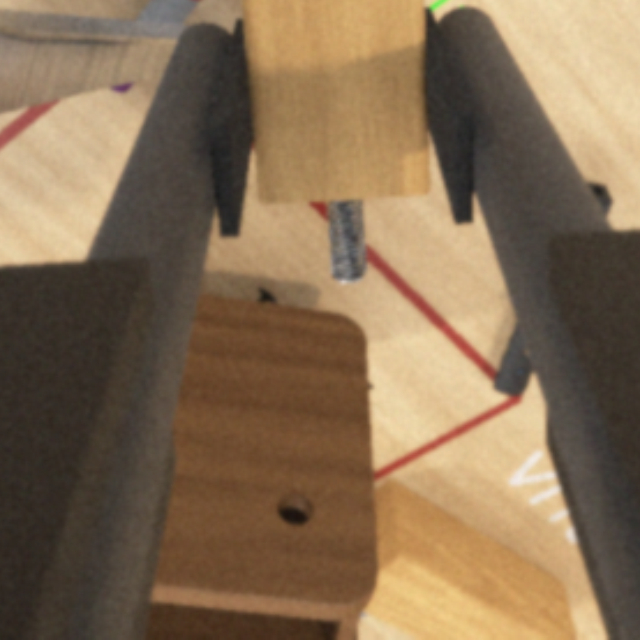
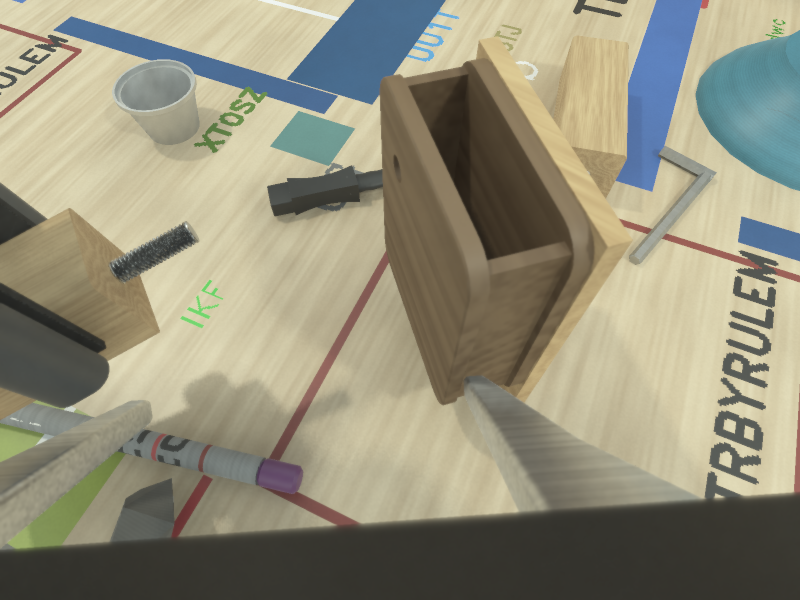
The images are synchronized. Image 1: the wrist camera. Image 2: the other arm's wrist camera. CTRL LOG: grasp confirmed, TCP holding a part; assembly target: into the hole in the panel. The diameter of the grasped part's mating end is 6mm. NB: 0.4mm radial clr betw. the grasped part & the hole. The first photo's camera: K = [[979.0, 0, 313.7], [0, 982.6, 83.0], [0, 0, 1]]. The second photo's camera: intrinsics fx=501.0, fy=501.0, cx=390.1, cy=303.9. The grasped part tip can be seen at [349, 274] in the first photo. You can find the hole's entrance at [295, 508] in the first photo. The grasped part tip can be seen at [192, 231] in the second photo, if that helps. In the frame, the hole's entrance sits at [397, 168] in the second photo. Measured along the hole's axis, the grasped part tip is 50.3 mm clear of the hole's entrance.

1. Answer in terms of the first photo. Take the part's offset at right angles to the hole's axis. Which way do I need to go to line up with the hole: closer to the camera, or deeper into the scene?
Closer to the camera.

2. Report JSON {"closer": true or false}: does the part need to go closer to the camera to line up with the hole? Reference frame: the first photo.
{"closer": true}

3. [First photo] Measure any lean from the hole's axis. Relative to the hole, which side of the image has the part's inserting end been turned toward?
Right

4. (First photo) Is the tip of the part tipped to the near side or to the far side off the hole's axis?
near side

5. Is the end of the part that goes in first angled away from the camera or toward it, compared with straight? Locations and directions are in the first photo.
toward
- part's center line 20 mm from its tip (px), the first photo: [342, 162]
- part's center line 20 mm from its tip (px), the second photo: [116, 273]
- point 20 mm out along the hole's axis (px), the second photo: [314, 186]
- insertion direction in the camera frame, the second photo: [0.96, -0.24, 0.13]
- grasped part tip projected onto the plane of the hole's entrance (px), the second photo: [396, 186]
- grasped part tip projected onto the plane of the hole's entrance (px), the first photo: [300, 478]
